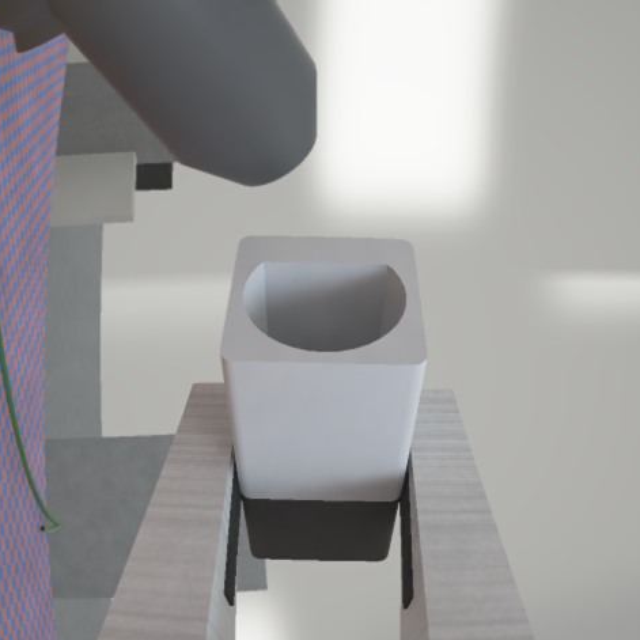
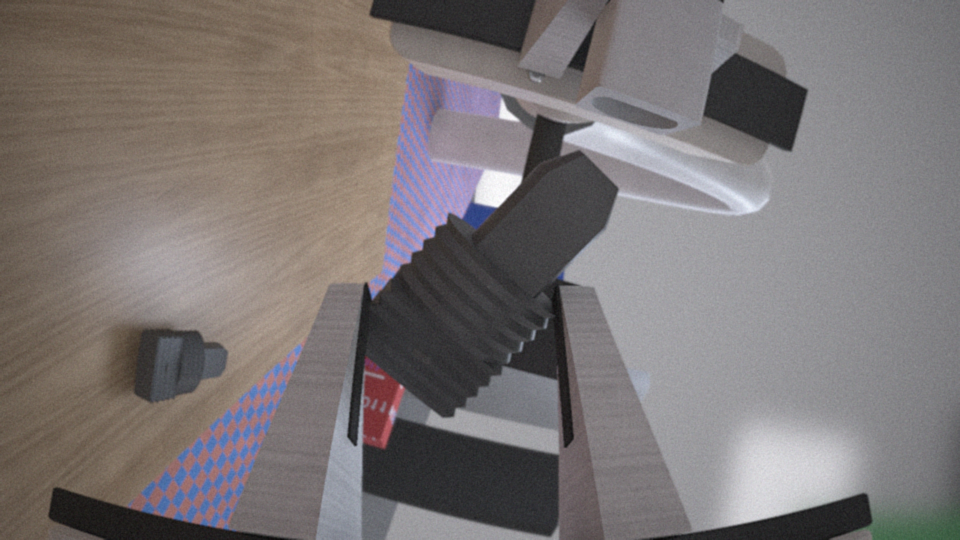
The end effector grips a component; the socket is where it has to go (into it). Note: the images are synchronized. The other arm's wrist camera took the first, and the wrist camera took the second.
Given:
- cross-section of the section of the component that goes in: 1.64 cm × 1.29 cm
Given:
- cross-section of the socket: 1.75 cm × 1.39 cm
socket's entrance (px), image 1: (325, 293)
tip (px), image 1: (274, 150)
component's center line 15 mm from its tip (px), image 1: (192, 40)
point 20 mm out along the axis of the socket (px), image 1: (329, 124)
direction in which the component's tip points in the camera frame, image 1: [0.44, 0.48, 0.76]
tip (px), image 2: (599, 169)
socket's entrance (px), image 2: (634, 113)
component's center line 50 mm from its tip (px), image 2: (414, 356)
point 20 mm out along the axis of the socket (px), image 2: (608, 212)
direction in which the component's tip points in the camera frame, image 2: [0.67, -0.69, -0.26]
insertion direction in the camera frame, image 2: [0.26, -0.96, -0.14]
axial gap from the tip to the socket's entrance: 13.5 mm
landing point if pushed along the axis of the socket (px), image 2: (617, 97)
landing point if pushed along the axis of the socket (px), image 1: (277, 254)
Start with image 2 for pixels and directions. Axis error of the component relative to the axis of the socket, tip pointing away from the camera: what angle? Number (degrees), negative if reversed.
-3
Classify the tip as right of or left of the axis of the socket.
left
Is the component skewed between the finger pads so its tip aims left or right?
right
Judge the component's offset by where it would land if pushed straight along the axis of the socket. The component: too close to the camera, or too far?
Too close
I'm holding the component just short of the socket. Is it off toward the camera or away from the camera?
It's off toward the camera.
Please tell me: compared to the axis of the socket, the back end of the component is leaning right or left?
left
